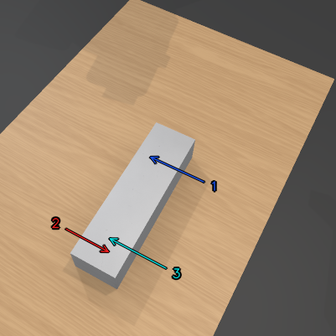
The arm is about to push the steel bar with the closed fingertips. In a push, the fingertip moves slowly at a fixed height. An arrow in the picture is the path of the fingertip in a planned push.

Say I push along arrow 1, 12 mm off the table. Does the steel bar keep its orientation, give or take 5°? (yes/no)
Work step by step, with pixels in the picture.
The push goes from (203, 181) to (150, 157).
In the picture, it goes mostly left.
The center of mass is at (138, 199).
The push's line passes above the center of mass.
Pushing left, above the center of mass, turns it counterclockwise.
Answer: no
